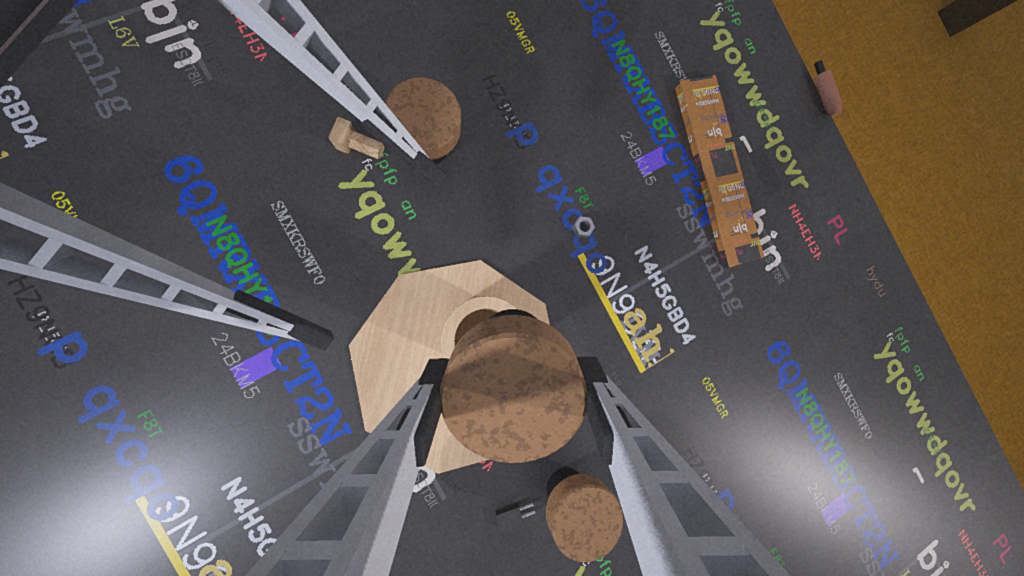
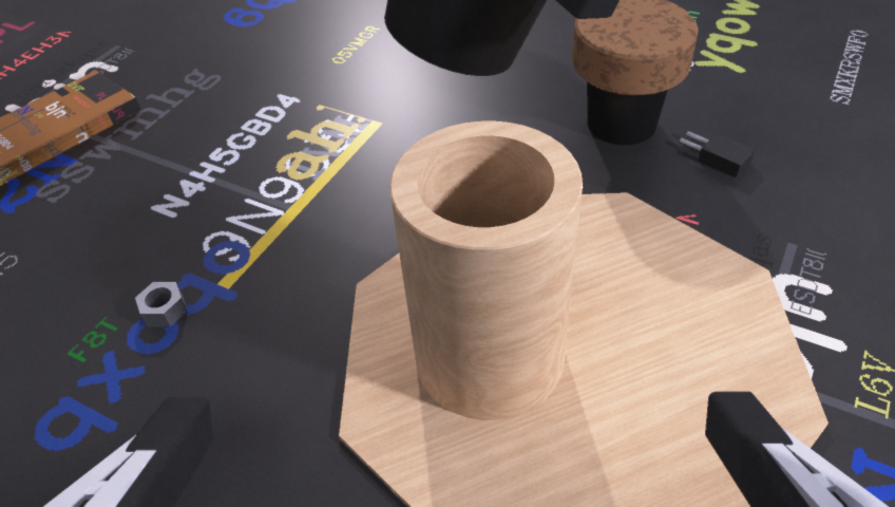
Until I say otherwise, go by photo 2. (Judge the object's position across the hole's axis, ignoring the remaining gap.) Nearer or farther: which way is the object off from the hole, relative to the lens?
Farther

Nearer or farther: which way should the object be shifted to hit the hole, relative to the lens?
Nearer

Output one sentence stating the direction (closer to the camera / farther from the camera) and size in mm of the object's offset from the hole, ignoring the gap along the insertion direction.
The object is 4.8 mm farther from the camera.

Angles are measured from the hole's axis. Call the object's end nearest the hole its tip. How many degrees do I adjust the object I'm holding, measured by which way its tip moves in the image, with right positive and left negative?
21°

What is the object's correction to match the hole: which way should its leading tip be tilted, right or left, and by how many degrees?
Right, 21 degrees

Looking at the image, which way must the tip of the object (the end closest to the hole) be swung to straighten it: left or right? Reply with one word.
right

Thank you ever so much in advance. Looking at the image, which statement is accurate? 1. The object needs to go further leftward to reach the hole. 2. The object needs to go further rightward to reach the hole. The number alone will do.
2

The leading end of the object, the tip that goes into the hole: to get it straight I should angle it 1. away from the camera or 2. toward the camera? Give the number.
1
